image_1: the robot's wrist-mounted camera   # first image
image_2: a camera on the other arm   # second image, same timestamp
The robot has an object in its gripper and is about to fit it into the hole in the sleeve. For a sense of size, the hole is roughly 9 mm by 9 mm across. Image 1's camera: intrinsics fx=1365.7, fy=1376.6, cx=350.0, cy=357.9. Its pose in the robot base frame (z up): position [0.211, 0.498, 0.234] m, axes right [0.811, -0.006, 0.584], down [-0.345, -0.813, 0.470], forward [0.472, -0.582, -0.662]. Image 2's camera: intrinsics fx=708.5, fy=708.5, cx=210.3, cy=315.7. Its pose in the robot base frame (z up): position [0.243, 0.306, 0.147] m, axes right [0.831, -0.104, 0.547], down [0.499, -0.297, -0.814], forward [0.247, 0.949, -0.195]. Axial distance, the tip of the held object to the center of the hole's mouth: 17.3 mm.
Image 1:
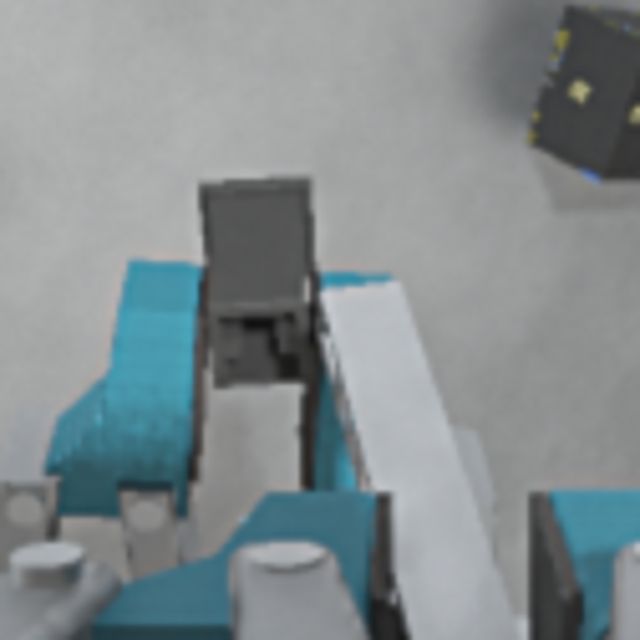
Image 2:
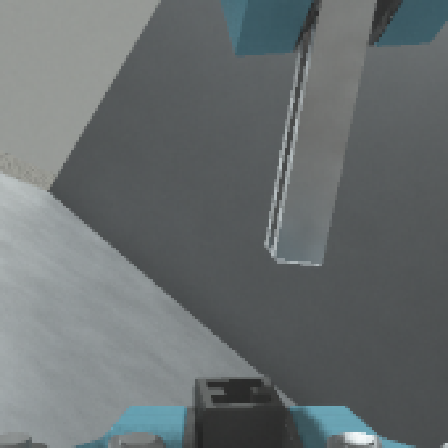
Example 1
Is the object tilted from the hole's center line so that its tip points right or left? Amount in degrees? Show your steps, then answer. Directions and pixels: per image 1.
Tip at [359, 314]
30 mm back along its center line: [422, 528]
If it were straight, that would be at [383, 512]
The difference has a component of 39.0 px right
At about 11.68 px/mm, that's 39.0 / 11.68 = 3.3 mm
Its tail end leans asin(3.3 / 30) = 6° that way, so its tip points left
Answer: 6 degrees left

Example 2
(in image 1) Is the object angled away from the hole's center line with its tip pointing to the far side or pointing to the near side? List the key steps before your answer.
If it were straight, the object would be seen about 34° from end-on
It's seen about 39° from end-on
Its tail end leans 39 - 34 = 5° to the far side, so its tip points to the near side
Answer: Near side

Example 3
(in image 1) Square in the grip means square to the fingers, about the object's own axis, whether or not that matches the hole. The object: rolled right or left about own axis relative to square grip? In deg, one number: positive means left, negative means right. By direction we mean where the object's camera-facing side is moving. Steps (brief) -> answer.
Across its tip, its midline runs from [326, 318] to [393, 310]
Square in the fingers, that would run from [326, 319] to [393, 309]
So it's rolled about 1° right
Answer: -1

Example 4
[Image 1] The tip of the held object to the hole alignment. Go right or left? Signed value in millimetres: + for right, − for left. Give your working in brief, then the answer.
Tip at [359, 314], hole at [260, 346]
Gap along the axis ≈ 17.3 mm
Pushed straight in, it lands at [349, 228]
Its miss has a component of 96.5 px right
Scale that way ≈ 8.62 px/mm
Offset = 96.5 / 8.62 = 11.2 mm
Answer: -11.2

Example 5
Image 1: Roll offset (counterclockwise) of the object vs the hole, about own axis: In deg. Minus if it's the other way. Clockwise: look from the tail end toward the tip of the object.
0

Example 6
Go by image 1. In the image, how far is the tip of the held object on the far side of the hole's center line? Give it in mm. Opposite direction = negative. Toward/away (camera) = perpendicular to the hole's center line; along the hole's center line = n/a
-15.3

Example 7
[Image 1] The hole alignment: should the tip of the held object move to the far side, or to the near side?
Far side
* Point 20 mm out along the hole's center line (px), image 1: [261, 454]
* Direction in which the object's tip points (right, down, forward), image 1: [-0.17, -0.63, 0.75]
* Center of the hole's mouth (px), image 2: [238, 391]
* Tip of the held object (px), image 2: [292, 257]
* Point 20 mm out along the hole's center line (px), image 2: [242, 263]
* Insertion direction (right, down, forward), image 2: [-0.02, 0.95, 0.30]
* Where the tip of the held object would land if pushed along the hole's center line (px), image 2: [286, 354]
